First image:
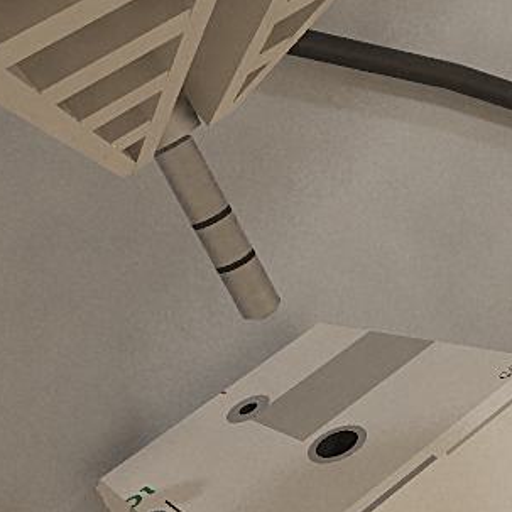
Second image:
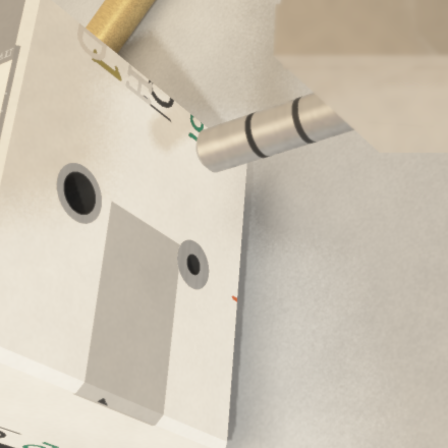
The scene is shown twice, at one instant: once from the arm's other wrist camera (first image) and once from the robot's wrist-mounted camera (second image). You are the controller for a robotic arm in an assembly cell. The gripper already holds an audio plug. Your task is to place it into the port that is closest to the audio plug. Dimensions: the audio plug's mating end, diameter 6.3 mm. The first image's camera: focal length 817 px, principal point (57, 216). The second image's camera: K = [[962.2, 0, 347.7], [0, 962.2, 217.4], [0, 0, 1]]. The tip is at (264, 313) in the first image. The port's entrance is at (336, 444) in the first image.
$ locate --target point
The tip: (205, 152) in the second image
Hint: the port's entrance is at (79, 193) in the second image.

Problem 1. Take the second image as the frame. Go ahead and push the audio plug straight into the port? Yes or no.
Yes. It's lined up and straight, so guide it straight in.

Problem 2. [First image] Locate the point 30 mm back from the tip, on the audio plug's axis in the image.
(169, 140)

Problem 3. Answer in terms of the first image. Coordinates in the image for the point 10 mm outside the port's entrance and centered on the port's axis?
(306, 389)

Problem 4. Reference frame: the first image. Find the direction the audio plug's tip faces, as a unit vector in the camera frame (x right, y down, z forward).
[0.49, 0.86, 0.10]

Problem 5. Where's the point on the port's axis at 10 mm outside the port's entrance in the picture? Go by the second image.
(130, 177)

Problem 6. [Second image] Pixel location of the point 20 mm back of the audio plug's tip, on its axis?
(326, 113)

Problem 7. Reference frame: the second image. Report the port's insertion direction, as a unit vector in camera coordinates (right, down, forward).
[-0.87, 0.23, 0.44]

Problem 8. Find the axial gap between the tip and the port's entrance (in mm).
24 mm

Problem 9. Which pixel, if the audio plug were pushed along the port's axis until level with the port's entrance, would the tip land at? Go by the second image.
(80, 193)

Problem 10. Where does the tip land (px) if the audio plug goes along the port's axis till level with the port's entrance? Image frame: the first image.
(336, 444)

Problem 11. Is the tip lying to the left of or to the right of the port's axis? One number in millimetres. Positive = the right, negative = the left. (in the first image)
0
